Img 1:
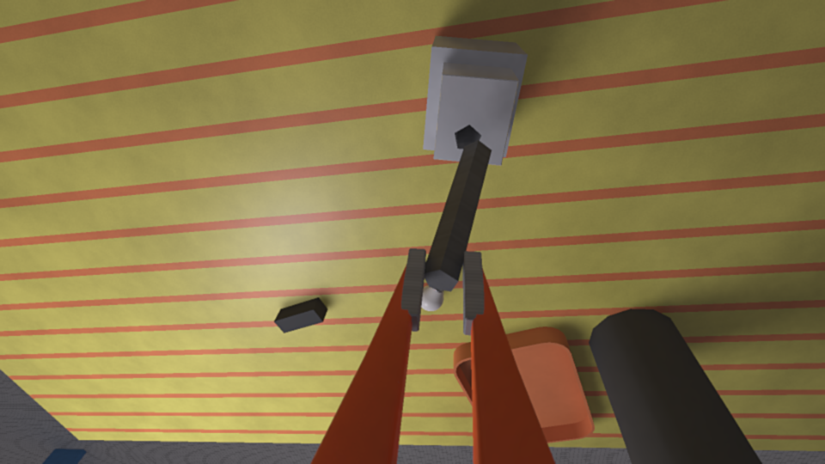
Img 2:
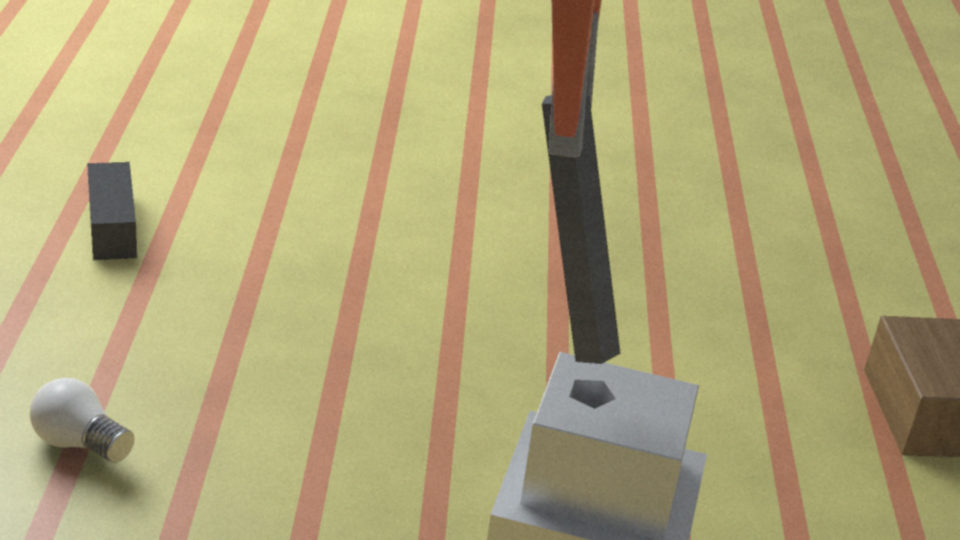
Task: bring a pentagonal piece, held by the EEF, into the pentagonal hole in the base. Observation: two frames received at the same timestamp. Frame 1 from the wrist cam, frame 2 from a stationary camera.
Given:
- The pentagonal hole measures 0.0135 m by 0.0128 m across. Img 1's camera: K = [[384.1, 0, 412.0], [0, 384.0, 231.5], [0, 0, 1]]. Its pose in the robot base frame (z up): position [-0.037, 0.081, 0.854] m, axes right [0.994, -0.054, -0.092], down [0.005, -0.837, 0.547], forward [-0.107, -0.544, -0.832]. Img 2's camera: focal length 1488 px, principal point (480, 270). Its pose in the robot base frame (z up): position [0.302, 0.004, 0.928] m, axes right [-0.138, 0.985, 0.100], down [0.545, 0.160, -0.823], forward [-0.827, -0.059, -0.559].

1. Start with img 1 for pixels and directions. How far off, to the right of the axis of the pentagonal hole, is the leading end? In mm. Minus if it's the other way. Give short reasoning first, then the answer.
Leading end at (477, 152), pentagonal hole at (467, 138)
Gap along the axis ≈ 16.5 mm
Pushed straight in, it lands at (476, 139)
Its miss has a component of 8.4 px right
Scale that way ≈ 2.06 px/mm
Offset = 8.4 / 2.06 = 4.1 mm
Final answer: 4.1
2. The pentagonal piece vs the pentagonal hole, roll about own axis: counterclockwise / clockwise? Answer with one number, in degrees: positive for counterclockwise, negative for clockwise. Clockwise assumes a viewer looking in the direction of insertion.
4
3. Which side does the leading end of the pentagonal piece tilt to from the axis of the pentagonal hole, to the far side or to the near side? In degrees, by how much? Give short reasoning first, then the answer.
Leading end at (477, 152)
50 mm back along its center line: (454, 232)
If it were straight, that would be at (484, 205)
The difference has a component of 28.0 px to the far side
At about 2.34 px/mm, that's 28.0 / 2.34 = 12.0 mm
Its tail end leans asin(12.0 / 50) = 14° that way, so its leading end points to the near side
Final answer: 14° to the near side
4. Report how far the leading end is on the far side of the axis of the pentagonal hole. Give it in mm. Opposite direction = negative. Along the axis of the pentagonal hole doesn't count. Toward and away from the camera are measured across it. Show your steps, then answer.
Img 1: leading end at (477, 152), pentagonal hole at (467, 138)
Img 2: leading end at (596, 355), pentagonal hole at (591, 392)
Let g be the gap along the axis, d the offset away from img 1's camera, and s the offset to the right in img 1
s ≈ 4.1 mm
In img 1 it looks 6.6 mm out along the axis: 0.34 g + 0.94 d - 0.03 s = 6.6
In img 2 it looks 10.4 mm out along the axis: 0.79 g - 0.1 d - 0.61 s = 10.4
Solving: g = 16.5 mm, d = 1.2 mm
Final answer: 1.2
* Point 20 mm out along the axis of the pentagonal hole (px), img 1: (468, 153)
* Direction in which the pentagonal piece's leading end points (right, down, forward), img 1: [0.28, -0.74, 0.61]
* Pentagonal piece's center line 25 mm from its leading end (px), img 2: (585, 269)
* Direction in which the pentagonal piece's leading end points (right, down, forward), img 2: [0.14, 0.93, 0.34]
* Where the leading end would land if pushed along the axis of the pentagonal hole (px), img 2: (588, 401)
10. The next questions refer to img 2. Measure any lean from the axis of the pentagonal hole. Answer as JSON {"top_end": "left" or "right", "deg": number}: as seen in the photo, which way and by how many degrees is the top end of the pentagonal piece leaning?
{"top_end": "left", "deg": 16}
